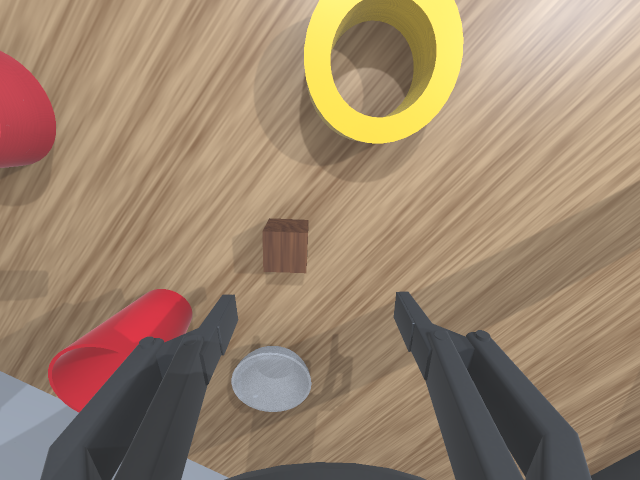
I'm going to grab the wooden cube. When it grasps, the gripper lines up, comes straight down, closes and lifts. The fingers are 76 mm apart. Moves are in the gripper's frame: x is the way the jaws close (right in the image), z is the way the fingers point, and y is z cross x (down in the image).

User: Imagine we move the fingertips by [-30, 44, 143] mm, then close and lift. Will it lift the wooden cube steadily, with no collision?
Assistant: Yes.

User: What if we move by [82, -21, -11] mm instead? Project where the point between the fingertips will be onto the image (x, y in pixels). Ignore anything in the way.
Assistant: [509, 274]

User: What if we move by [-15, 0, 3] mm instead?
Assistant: [285, 302]

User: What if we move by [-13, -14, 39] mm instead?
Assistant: [294, 248]

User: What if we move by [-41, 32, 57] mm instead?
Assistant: [258, 298]
